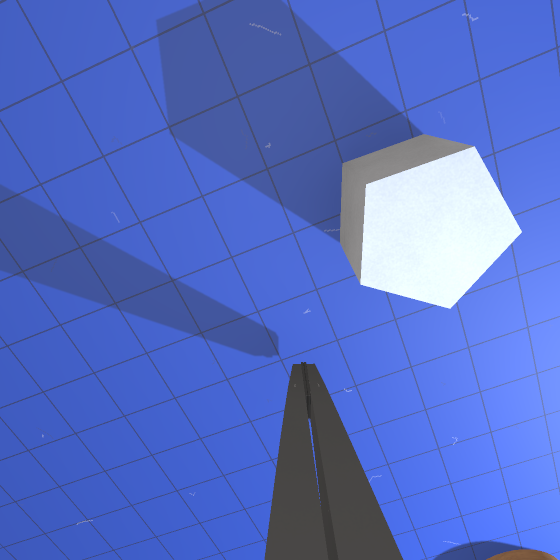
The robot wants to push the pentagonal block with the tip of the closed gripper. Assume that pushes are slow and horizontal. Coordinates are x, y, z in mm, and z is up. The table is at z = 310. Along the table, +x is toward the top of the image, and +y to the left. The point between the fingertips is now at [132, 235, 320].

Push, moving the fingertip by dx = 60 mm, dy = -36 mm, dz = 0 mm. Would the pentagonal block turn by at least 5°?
Yes

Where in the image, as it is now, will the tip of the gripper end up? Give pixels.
[401, 238]

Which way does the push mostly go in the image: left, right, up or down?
up

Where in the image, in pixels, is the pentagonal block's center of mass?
[412, 216]

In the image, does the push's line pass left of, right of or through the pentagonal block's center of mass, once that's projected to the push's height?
Right of it

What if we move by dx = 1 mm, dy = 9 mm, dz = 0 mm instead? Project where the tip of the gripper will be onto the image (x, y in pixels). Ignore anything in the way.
[282, 371]

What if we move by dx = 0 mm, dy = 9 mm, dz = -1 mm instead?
[281, 372]

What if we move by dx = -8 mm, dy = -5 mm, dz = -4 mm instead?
[314, 382]

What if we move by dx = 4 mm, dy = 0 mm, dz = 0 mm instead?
[303, 364]
